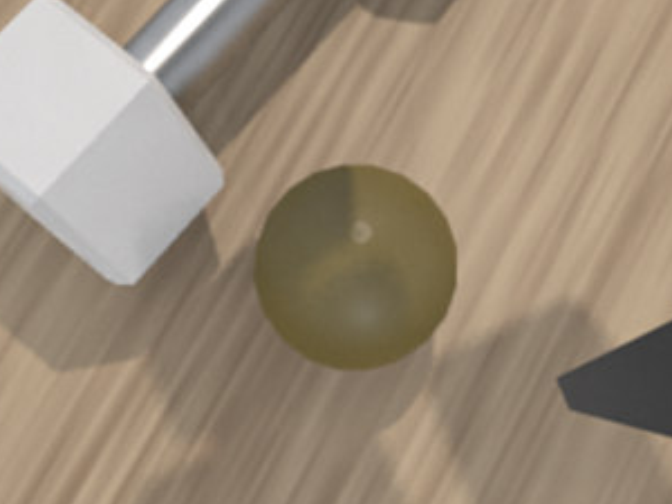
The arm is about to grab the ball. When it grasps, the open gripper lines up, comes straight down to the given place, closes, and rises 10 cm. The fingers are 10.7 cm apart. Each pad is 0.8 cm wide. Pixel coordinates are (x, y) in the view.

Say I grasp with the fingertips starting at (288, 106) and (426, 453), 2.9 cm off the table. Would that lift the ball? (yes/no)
yes
